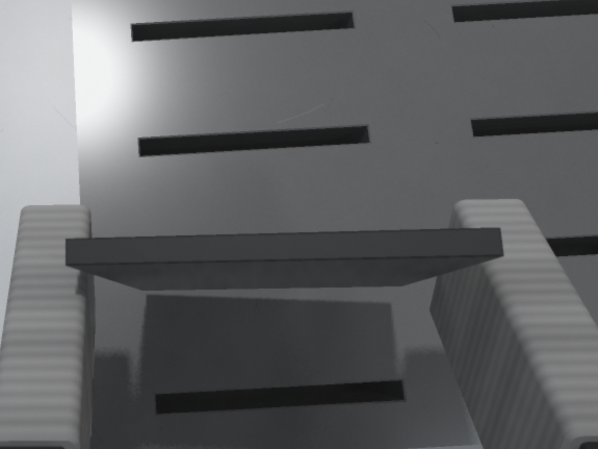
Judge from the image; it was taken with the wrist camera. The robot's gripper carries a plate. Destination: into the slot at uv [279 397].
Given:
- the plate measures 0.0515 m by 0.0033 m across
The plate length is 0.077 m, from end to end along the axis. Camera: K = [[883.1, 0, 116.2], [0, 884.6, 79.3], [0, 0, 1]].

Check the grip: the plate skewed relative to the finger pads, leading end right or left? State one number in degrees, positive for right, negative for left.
8
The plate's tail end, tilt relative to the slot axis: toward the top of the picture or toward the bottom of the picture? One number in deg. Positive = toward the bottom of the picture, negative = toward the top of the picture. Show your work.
Leading end at (269,280)
50 mm back along its center line: (272,262)
If it were straight, that would be at (318,262)
The difference has a component of 0.0 px toward the top of the picture
At about 6.9 px/mm, that's 0.0 / 6.9 = 0.0 mm
Its tail end leans asin(0.0 / 50) = 0° that way
Final answer: 0
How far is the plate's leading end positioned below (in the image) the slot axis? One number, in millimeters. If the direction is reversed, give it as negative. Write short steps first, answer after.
Leading end at (269,280), slot at (279,397)
Gap along the axis ≈ 14.0 mm
Pushed straight in, it lands at (259,283)
Its miss has a component of 113.8 px toward the top of the picture
Scale that way ≈ 4.89 px/mm
Offset = 113.8 / 4.89 = 23.3 mm
Final answer: -23.3
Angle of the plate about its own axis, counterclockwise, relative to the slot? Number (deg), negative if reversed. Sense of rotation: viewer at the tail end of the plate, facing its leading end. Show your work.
Across its leading end, its midline runs from (142,282) to (400,277)
Matched to the slot, that would run from (142,288) to (400,271)
So it's rolled about 3° clockwise
Final answer: -3
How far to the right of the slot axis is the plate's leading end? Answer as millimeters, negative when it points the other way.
-3.2
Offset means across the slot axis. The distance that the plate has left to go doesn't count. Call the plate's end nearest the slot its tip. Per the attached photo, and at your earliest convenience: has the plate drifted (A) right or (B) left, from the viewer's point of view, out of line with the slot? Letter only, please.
B
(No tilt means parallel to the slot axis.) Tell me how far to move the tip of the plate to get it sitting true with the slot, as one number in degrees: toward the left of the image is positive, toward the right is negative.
8°
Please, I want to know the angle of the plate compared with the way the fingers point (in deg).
48 degrees
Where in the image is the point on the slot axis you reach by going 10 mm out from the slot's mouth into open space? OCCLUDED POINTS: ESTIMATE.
(287,401)
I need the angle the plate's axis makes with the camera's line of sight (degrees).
3 degrees
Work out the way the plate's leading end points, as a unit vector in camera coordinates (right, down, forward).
[0.15, 0.27, 0.95]
